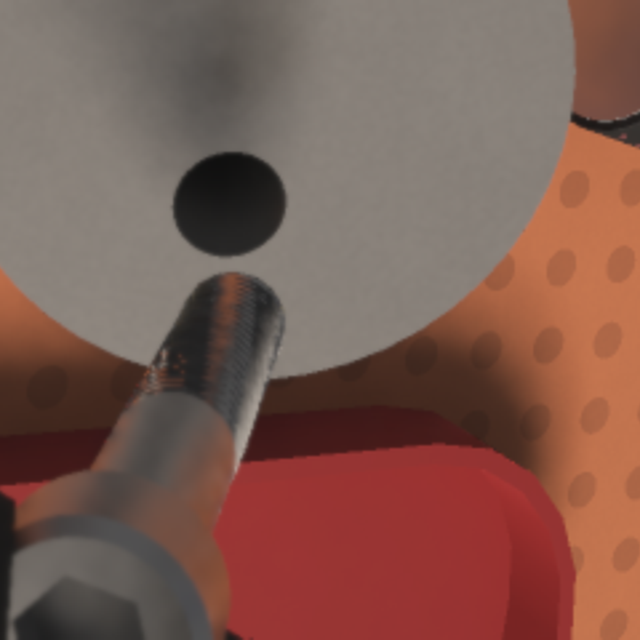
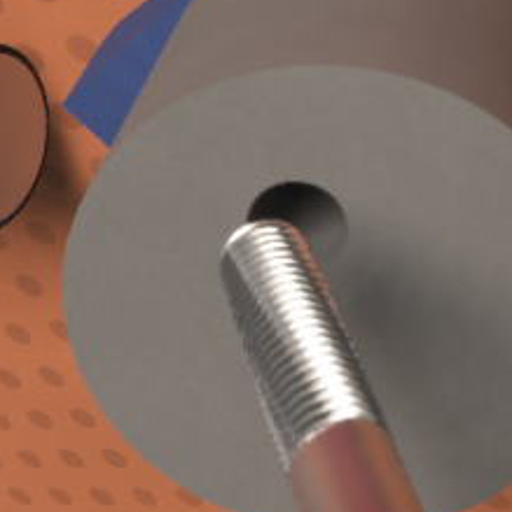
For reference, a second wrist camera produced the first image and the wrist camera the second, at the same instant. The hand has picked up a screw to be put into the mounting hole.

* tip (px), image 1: (235, 321)
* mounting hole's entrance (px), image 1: (229, 204)
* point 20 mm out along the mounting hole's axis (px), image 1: (267, 325)
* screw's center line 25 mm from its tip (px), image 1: (181, 435)
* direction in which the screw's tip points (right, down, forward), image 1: [0.20, -0.06, 0.98]
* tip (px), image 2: (263, 258)
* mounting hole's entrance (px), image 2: (297, 226)
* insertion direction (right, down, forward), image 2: [0.02, -0.36, 0.93]
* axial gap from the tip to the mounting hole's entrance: 12 mm
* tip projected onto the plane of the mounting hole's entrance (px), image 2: (284, 189)
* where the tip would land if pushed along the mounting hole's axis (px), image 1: (214, 247)
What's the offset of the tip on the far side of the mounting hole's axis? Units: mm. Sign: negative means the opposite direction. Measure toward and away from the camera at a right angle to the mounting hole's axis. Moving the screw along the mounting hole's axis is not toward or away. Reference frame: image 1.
3
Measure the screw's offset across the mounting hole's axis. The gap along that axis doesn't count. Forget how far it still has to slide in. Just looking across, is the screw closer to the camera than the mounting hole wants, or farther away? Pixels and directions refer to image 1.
farther away
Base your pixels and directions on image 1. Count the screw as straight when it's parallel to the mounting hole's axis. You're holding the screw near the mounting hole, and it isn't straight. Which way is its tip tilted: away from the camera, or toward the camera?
away
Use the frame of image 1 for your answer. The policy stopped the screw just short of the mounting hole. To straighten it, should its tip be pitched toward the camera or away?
Its tip should be pitched toward the camera.
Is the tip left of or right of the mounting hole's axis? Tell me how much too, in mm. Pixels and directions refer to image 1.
2 mm left
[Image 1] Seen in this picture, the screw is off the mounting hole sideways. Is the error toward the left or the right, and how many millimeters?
Toward the left, 2 mm
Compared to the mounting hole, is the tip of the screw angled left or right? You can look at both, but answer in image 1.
Right.
